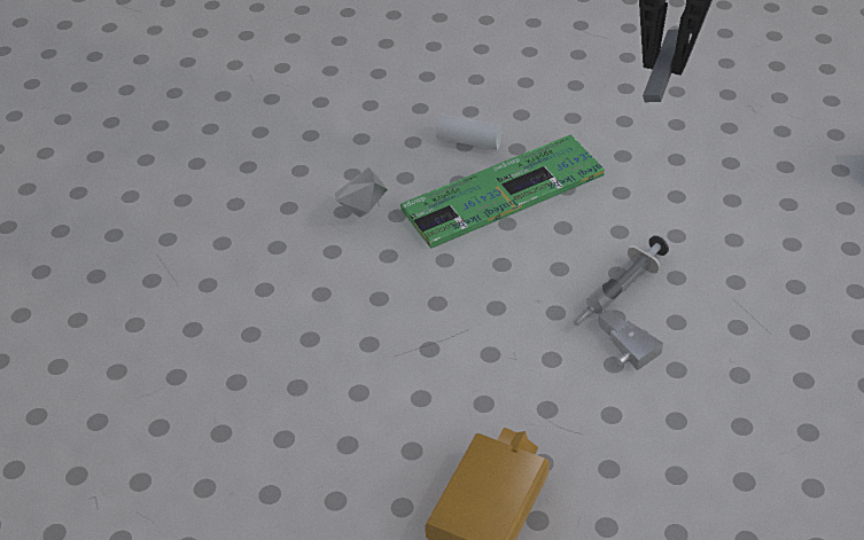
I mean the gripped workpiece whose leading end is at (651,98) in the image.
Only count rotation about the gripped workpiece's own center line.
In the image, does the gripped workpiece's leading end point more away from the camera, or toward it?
Toward

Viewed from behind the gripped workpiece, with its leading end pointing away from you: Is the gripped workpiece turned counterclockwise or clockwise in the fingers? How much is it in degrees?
Clockwise, 18°

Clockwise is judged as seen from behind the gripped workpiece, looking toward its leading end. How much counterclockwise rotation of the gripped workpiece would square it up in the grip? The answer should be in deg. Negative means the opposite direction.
18

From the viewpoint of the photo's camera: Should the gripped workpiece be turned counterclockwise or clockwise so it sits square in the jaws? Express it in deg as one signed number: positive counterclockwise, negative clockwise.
-18
